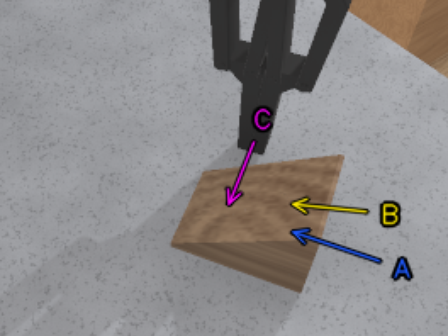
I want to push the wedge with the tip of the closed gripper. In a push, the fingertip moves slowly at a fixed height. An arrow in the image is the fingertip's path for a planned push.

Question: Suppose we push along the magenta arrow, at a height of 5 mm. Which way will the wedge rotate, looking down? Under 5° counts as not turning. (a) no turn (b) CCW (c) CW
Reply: b

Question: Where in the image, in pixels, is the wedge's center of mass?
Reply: (271, 218)

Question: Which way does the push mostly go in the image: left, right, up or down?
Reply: down

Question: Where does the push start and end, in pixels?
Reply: From (254, 141) to (229, 203)
